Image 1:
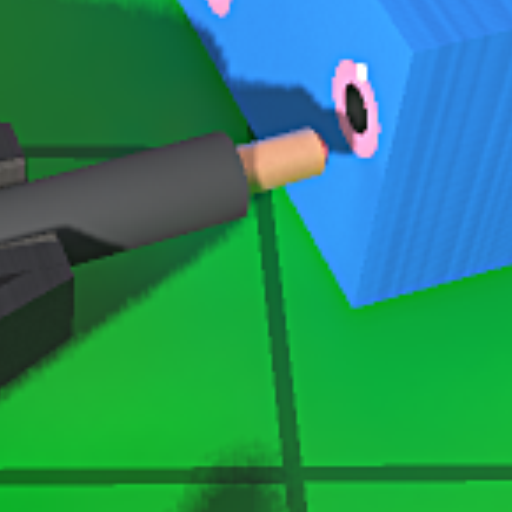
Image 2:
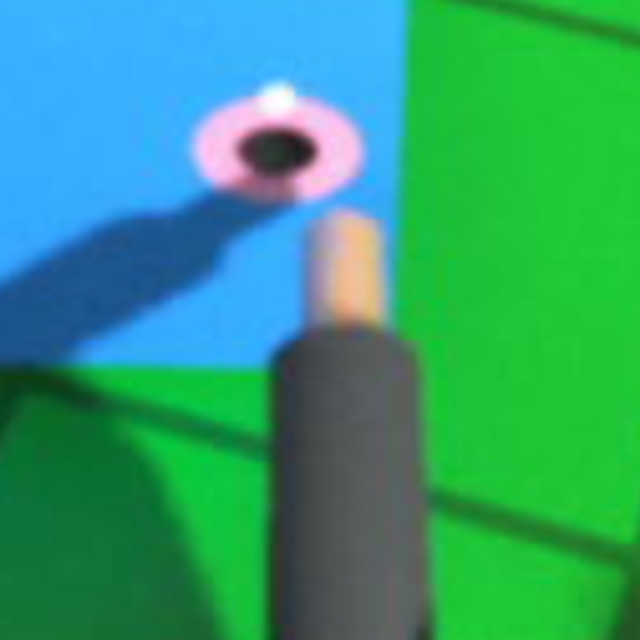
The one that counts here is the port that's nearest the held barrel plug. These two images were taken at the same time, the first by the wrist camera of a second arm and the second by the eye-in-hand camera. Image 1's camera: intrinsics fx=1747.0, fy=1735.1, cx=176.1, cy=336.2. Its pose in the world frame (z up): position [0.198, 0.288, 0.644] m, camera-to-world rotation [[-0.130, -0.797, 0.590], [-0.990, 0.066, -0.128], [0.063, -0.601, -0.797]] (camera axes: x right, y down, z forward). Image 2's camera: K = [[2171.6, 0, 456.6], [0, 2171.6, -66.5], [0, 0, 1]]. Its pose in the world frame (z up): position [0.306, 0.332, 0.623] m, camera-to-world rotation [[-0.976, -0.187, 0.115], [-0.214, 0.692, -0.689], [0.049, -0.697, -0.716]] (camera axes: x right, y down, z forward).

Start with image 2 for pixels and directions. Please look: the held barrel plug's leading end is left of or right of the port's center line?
right
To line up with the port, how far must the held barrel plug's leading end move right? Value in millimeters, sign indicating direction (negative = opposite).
-4.4
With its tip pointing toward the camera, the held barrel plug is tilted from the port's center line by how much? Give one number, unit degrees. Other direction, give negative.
0
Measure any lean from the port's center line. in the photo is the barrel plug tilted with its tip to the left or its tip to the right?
left
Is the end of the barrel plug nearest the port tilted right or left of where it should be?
left
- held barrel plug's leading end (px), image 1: [320, 149]
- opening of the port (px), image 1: [356, 108]
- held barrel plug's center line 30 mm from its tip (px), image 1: [67, 219]
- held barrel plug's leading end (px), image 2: [339, 227]
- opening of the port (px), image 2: [277, 150]
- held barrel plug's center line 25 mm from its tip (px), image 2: [348, 566]
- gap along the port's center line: 6.4 mm
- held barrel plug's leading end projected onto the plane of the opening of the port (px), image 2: [340, 152]
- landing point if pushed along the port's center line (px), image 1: [372, 136]
